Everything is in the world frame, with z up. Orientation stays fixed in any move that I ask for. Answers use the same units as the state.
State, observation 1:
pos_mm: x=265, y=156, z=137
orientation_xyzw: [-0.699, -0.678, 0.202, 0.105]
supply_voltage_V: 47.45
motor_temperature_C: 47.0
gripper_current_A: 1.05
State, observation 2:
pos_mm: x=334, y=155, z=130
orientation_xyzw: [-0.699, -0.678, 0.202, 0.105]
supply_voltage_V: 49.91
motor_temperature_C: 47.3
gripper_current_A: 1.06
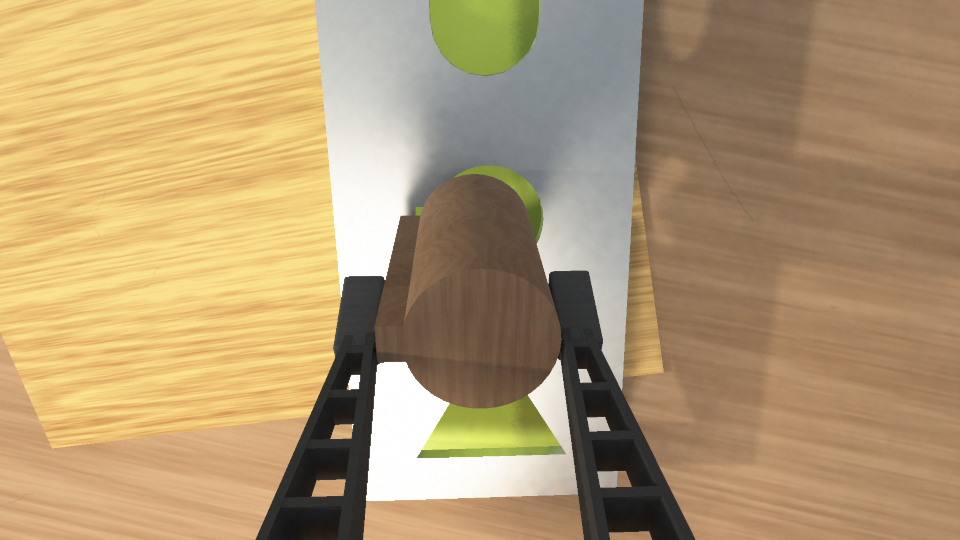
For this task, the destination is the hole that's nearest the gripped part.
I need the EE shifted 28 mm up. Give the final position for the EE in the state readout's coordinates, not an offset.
x=334, y=155, z=158
